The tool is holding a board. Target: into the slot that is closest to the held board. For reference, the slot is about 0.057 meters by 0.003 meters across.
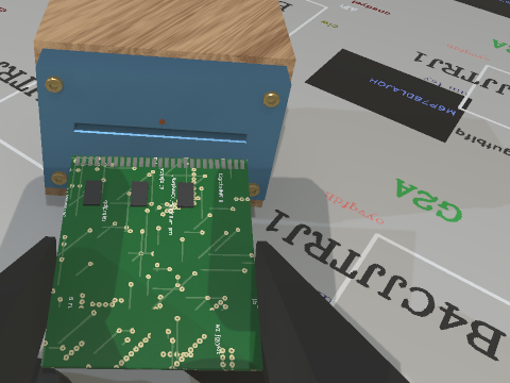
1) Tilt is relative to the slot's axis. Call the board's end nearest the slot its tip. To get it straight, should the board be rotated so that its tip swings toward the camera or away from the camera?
Away from the camera
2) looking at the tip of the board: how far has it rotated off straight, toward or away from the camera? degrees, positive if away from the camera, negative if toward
-13.8°
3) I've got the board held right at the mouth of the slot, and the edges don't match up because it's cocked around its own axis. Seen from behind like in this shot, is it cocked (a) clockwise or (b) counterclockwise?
b
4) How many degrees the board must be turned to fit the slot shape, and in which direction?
2.9° clockwise
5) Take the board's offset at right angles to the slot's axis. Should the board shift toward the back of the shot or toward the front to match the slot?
Toward the front
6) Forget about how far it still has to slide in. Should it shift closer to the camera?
Yes
